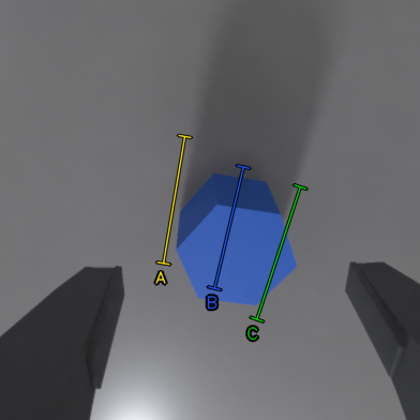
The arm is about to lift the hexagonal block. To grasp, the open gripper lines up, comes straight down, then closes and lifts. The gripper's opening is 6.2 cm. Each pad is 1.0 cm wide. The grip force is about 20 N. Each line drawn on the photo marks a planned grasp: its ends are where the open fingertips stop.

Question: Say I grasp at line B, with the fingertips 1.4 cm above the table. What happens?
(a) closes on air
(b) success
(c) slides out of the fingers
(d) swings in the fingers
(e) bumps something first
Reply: b
